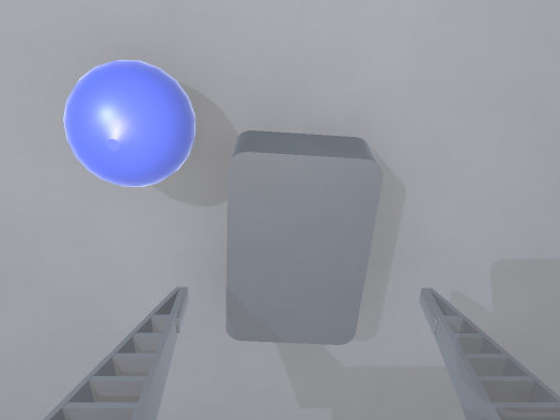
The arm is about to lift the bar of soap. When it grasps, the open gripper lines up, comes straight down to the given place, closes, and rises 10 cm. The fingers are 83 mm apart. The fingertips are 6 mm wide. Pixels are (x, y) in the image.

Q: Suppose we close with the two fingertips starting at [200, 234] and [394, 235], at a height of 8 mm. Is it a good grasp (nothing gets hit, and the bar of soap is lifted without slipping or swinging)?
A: Yes.
